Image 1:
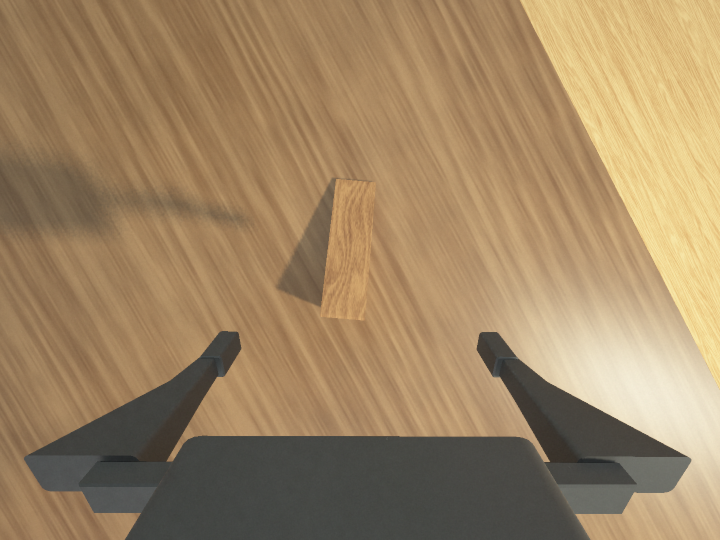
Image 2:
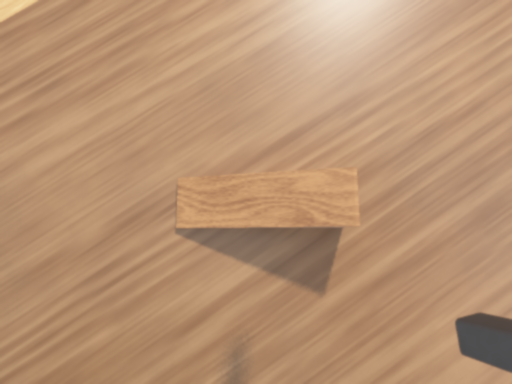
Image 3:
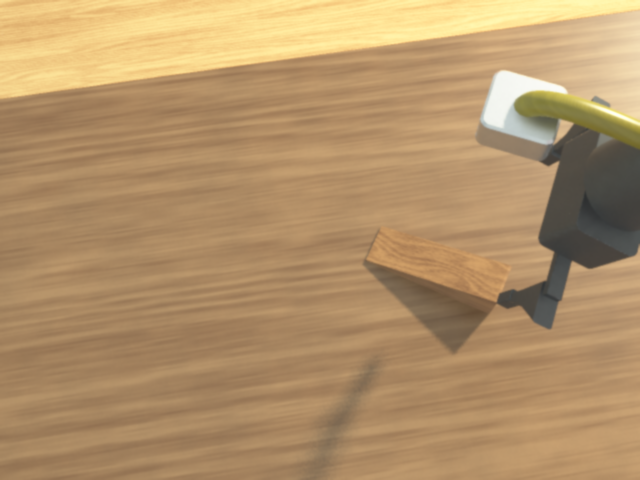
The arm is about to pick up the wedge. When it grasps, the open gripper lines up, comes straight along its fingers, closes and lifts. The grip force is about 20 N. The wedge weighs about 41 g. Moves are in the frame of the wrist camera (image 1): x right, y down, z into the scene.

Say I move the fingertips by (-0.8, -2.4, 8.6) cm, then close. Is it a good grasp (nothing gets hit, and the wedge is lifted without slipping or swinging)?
No

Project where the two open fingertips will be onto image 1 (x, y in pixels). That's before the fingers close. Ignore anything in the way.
(279, 279) and (419, 280)
